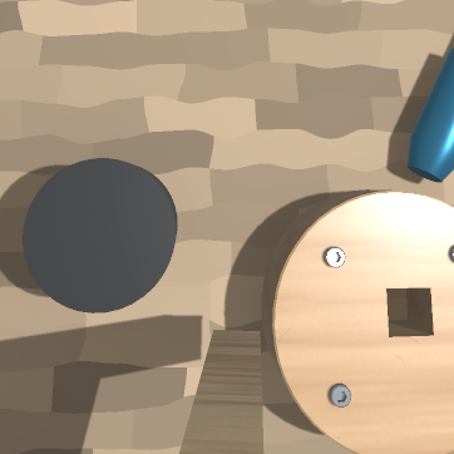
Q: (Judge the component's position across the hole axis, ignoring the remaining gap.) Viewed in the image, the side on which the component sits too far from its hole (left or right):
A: Left
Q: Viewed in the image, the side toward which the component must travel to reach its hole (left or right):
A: Right
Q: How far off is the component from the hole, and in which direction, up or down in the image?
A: 7 mm down
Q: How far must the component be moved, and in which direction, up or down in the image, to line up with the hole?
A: 7 mm up
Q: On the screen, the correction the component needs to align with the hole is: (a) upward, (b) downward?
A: (a) upward
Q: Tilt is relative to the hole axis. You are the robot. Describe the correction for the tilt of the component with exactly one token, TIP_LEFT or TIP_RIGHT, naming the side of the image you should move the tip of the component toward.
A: TIP_LEFT
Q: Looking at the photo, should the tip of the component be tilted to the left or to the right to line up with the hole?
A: To the left.
